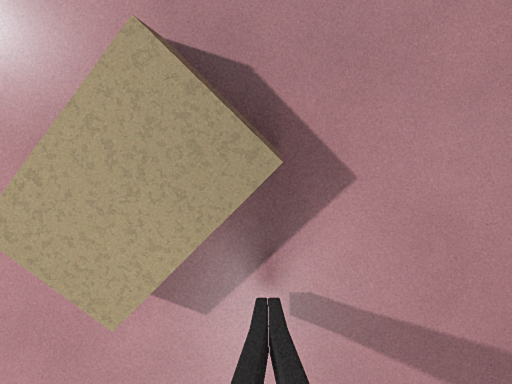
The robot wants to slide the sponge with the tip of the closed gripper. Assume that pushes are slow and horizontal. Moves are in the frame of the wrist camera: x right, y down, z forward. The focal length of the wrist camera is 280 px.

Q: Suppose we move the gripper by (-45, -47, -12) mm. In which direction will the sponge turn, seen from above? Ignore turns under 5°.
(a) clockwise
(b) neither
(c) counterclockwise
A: b
